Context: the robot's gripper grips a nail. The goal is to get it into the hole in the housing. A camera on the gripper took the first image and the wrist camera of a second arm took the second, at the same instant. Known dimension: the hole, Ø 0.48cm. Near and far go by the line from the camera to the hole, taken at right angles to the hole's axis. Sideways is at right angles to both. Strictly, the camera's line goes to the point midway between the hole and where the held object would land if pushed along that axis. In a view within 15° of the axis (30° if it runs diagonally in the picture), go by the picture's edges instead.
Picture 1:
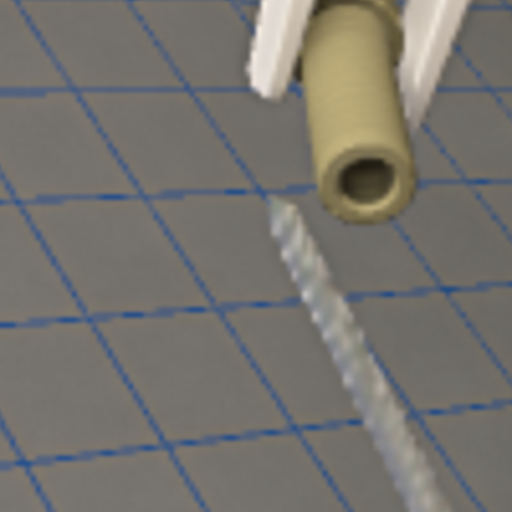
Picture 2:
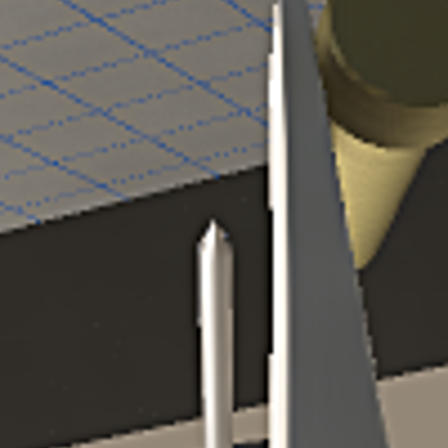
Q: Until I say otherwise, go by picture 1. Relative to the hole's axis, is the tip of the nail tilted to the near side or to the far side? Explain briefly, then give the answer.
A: Tip at (272, 196)
30 mm back along its center line: (360, 371)
If it were straight, that would be at (293, 403)
The difference has a component of 18.6 px to the near side
At about 10.76 px/mm, that's 18.6 / 10.76 = 1.7 mm
Its rear end leans asin(1.7 / 30) = 3° that way, so its tip points to the far side
Final answer: Far side
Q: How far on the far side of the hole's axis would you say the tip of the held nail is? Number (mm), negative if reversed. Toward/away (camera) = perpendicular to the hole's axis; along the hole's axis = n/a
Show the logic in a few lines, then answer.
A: Picture 1: tip at (272, 196), hole at (367, 184)
Picture 2: tip at (214, 223), hole at (327, 222)
Let g be the gap along the axis, d the offset away from picture 1's camera, and s the offset to the right in picture 1
s ≈ -8.4 mm
In picture 1 it looks -0.3 mm out along the axis: 0.52 g + 0.85 d + 0.03 s = -0.3
In picture 2 it looks 4.1 mm out along the axis: 0.43 g - 0.9 d + 0.01 s = 4.1
Solving: g = 4.2 mm, d = -2.6 mm
Final answer: -2.6
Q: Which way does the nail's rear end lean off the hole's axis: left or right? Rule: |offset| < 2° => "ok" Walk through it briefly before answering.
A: Tip at (272, 196)
30 mm back along its center line: (360, 371)
If it were straight, that would be at (293, 403)
The difference has a component of 71.0 px right
At about 13.21 px/mm, that's 71.0 / 13.21 = 5.4 mm
Its rear end leans asin(5.4 / 30) = 10° that way, so its tip points left
Final answer: Right
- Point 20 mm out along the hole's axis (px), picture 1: (388, 311)
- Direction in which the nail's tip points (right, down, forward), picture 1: [-0.18, -0.39, 0.90]
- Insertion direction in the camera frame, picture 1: [-0.01, -0.47, 0.88]
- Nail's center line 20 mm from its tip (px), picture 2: (216, 341)
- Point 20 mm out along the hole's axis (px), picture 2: (288, 314)
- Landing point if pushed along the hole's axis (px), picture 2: (220, 202)
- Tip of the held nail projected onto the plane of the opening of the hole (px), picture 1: (269, 171)
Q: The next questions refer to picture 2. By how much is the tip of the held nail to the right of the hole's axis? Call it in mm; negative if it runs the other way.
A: -8.6
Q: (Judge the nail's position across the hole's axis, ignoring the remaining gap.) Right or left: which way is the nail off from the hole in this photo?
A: It's off to the left.
